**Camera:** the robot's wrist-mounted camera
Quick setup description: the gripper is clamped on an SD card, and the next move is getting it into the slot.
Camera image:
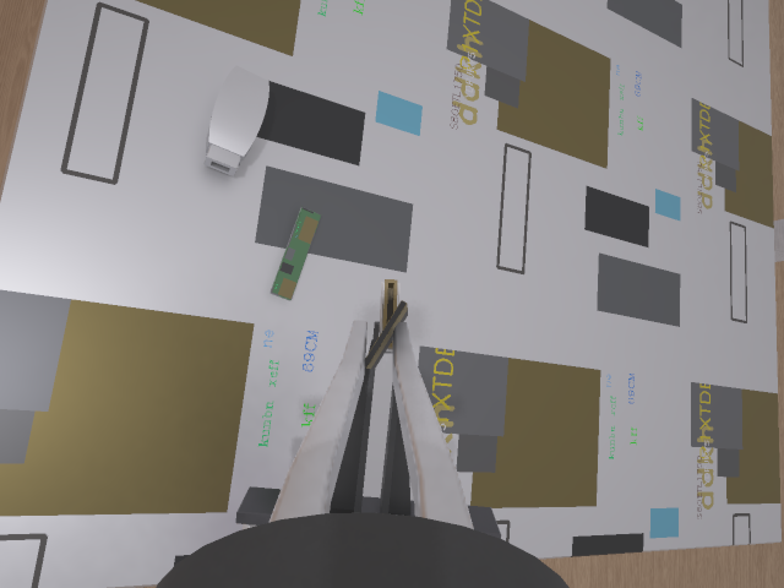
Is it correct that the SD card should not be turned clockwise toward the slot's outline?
Yes

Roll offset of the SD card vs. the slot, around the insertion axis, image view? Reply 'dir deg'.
cw 29

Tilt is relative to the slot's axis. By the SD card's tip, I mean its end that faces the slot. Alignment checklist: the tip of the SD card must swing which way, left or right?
left

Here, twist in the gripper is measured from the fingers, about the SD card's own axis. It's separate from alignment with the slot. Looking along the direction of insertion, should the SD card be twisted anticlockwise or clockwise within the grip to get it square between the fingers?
anticlockwise

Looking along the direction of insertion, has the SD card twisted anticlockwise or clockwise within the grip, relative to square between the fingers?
clockwise

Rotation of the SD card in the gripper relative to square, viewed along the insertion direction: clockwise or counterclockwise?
Clockwise

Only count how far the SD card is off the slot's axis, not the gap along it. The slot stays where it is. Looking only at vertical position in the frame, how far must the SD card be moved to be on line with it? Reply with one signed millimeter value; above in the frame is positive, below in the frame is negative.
+12.1 mm

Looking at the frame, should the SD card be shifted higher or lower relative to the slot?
Higher
